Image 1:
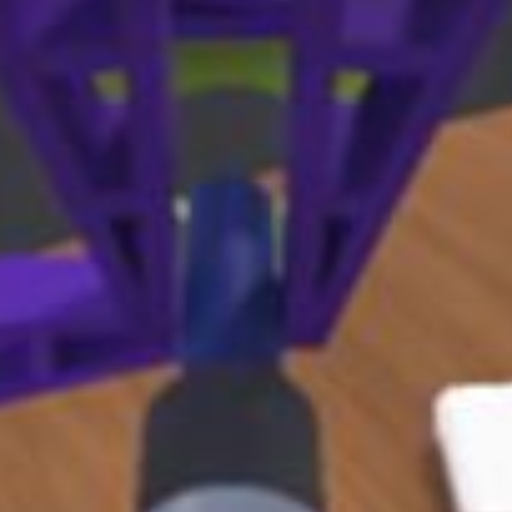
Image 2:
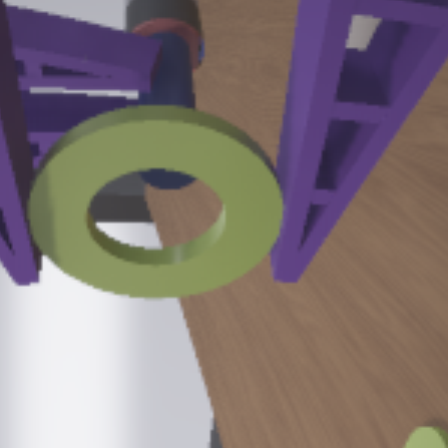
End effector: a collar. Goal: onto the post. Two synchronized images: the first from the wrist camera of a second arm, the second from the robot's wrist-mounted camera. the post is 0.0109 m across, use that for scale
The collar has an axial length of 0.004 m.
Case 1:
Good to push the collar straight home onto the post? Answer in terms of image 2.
Yes. It's lined up and straight, so slide it straight on.
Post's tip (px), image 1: x=230, y=212
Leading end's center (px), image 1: x=230, y=159
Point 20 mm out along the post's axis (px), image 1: x=230, y=140
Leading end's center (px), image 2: x=155, y=202
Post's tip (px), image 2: x=170, y=167
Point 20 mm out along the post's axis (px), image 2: x=173, y=247
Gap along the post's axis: 9.4 mm
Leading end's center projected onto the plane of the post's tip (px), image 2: x=154, y=167
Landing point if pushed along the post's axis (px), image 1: x=230, y=194
